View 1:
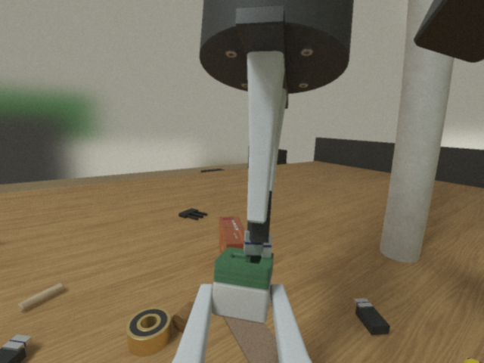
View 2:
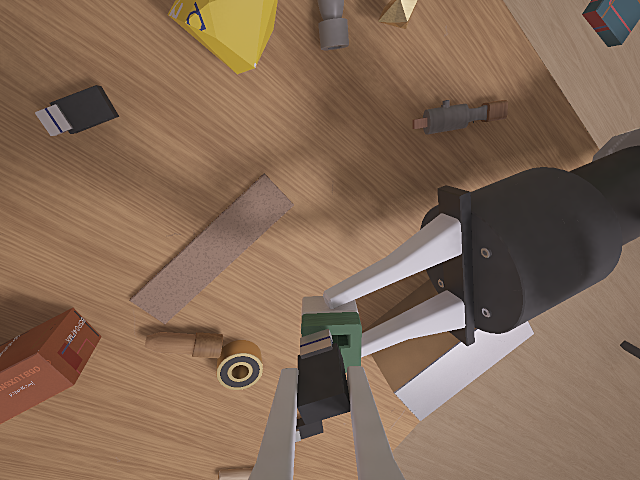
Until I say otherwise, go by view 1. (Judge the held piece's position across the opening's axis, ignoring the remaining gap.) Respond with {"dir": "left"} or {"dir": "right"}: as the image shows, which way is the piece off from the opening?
{"dir": "right"}
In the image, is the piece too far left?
No
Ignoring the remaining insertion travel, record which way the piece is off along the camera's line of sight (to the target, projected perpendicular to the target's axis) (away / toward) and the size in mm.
Away, 5 mm
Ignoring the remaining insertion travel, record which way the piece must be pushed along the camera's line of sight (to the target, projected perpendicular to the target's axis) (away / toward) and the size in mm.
Toward, 5 mm
